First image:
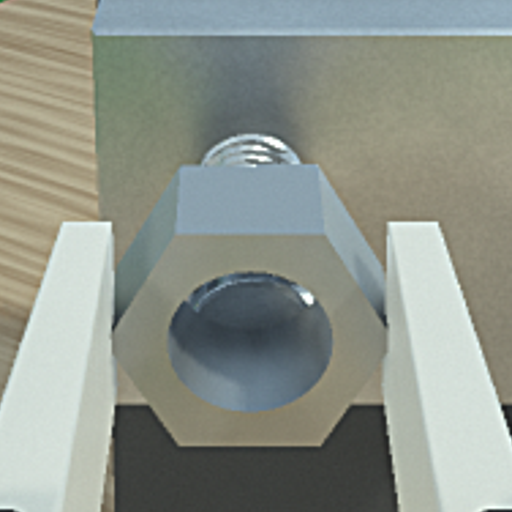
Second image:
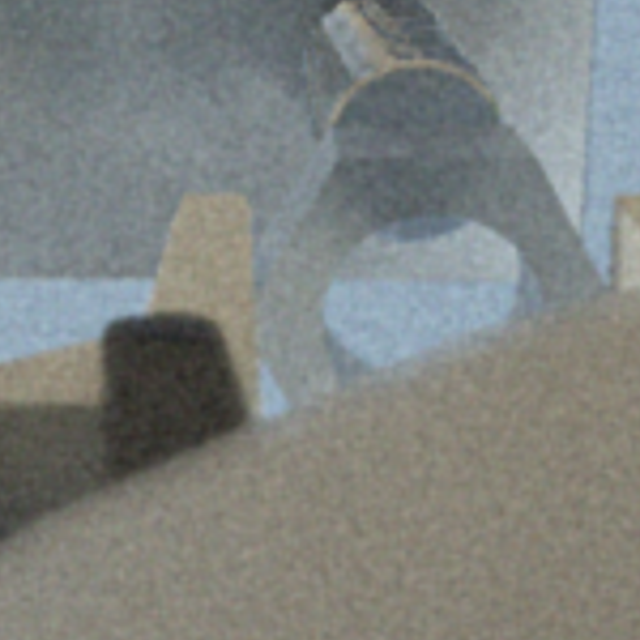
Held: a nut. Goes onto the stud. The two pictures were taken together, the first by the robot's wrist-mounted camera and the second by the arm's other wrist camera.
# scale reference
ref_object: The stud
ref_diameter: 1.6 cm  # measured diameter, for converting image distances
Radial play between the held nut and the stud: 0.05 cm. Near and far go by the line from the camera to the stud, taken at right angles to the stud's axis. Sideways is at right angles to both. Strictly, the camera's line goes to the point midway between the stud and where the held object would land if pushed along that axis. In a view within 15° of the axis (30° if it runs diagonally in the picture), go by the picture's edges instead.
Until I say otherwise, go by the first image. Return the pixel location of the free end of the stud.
(251, 342)

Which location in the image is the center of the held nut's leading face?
(249, 265)

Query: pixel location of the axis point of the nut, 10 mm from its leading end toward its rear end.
(249, 321)

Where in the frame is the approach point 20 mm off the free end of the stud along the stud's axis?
(251, 463)

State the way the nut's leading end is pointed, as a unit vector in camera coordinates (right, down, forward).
[-0.01, -0.33, 0.94]

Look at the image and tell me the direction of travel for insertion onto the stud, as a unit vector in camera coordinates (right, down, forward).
[0.00, -0.30, 0.96]

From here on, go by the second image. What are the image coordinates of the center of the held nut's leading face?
(416, 276)

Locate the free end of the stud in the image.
(416, 153)

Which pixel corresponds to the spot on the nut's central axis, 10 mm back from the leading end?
(428, 309)

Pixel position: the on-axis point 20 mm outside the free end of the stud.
(443, 218)

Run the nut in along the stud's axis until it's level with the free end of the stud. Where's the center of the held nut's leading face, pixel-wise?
(415, 274)

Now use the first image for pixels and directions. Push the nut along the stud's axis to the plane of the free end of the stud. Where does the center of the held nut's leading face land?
(249, 262)

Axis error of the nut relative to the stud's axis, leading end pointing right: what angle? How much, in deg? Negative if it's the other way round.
-0.5

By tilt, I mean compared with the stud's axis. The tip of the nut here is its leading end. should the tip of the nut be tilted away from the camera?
yes

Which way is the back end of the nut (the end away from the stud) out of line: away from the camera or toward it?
Away from the camera

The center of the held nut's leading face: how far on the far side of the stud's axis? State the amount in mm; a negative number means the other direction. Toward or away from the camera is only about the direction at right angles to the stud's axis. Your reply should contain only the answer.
-10.3

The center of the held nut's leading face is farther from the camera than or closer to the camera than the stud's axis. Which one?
Closer

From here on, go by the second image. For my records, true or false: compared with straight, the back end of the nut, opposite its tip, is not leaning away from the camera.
True

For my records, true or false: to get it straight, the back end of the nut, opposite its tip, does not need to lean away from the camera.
False
